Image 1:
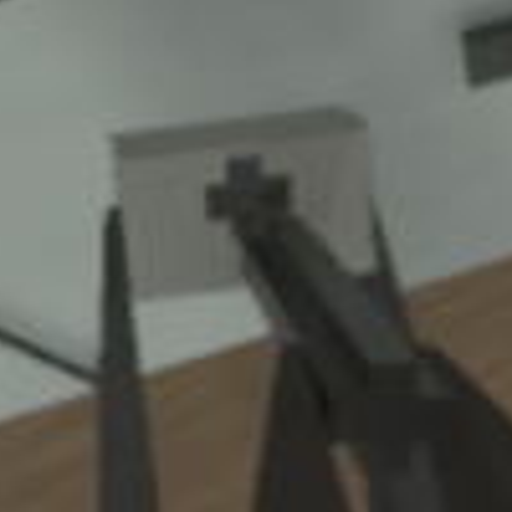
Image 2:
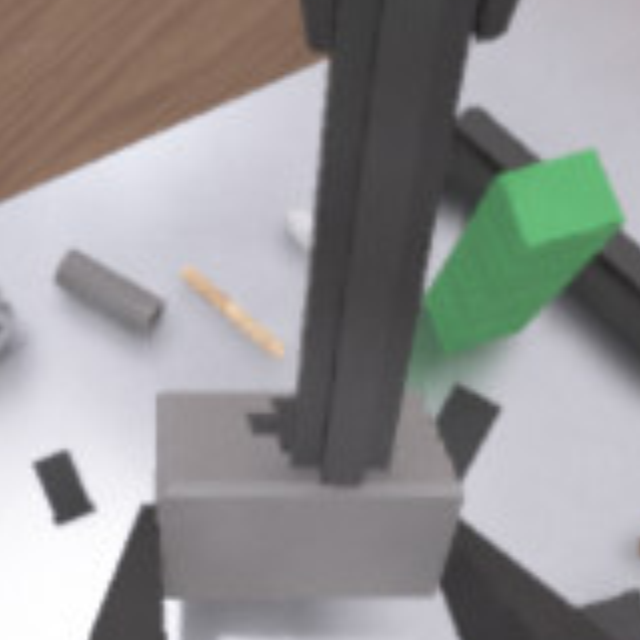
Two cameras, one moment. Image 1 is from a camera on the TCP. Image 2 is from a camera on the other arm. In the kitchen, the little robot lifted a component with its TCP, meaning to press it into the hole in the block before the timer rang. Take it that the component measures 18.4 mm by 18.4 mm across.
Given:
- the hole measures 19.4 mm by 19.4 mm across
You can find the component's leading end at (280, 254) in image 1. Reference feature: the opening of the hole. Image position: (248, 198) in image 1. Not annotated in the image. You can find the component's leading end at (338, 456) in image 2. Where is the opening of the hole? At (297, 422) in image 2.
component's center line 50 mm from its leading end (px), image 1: (323, 319)
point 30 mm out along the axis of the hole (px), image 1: (274, 227)
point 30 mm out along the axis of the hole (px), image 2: (316, 289)
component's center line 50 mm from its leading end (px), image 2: (374, 206)
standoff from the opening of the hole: 2 mm
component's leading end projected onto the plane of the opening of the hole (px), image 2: (337, 462)
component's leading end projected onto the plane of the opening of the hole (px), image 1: (278, 252)
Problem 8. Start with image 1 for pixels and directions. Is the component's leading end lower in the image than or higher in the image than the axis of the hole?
lower
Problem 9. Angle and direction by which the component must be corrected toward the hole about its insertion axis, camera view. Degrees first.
6.6° counterclockwise
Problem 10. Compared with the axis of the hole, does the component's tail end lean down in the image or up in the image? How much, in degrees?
down, 0.3°
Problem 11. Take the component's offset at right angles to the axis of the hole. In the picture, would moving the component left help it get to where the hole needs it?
Yes
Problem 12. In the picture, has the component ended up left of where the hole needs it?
No
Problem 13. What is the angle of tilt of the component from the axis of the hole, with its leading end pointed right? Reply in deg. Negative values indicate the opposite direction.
1.8
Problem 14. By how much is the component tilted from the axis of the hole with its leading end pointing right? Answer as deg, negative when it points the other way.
1.8
